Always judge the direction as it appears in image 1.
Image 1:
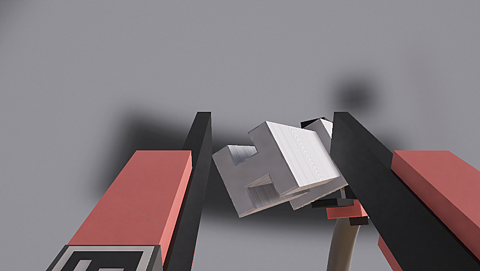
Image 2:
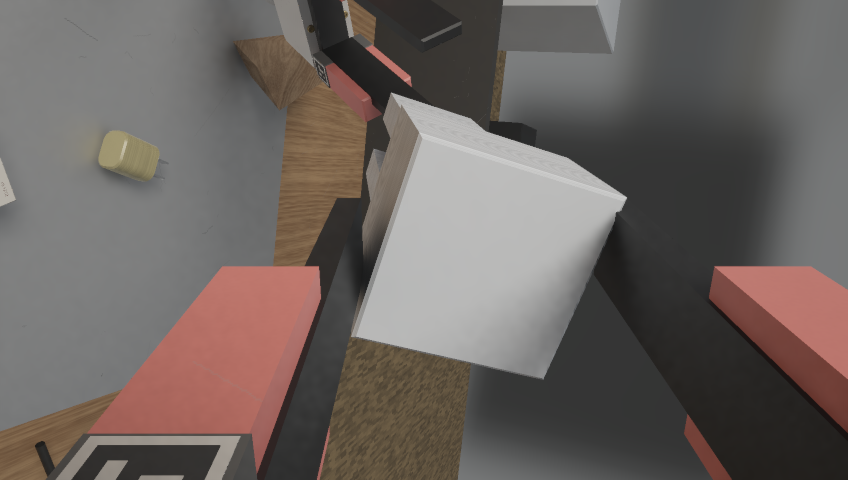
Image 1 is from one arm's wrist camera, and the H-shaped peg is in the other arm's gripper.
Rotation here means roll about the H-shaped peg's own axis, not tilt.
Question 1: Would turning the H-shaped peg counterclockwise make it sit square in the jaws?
No
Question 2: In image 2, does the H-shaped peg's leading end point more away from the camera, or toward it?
Away
